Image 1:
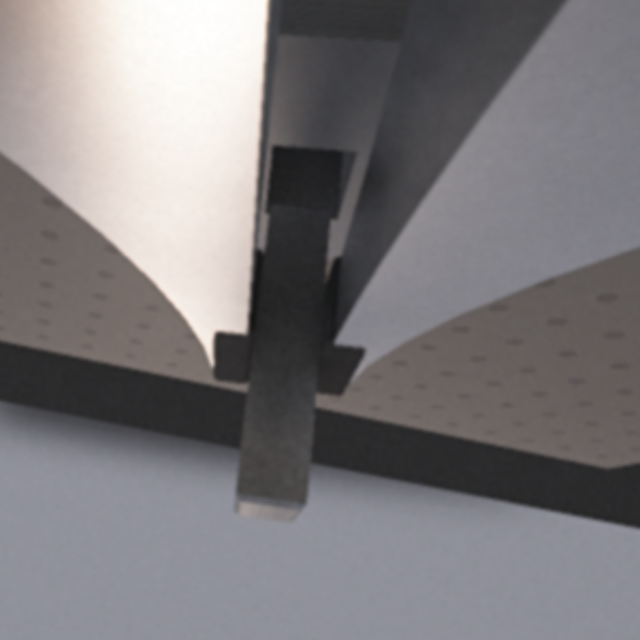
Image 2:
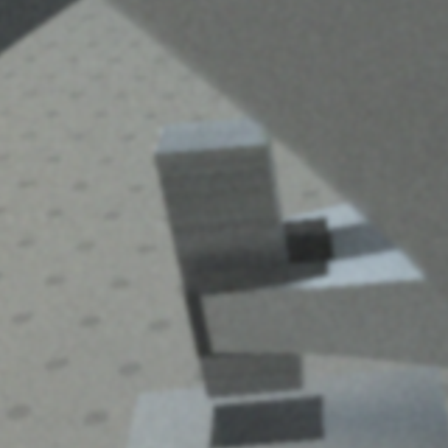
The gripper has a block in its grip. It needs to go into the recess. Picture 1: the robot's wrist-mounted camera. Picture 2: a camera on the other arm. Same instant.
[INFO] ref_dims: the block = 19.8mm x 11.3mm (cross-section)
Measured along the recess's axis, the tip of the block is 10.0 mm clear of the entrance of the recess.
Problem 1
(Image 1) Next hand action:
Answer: It's lined up and straight, so slide it straight in.
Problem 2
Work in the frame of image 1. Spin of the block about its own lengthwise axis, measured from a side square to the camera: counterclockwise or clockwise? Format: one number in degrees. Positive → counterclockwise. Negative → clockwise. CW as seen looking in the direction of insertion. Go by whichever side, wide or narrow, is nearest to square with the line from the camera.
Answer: -3
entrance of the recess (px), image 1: (307, 185)
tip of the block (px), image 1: (295, 229)
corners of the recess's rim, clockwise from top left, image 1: (271, 144), (358, 151), (337, 220), (264, 213)
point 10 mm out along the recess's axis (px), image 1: (303, 228)
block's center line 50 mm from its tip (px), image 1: (270, 479)
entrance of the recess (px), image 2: (267, 421)
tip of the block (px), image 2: (256, 381)
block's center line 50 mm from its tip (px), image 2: (216, 160)
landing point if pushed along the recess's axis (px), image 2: (263, 418)
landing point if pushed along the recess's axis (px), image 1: (300, 187)
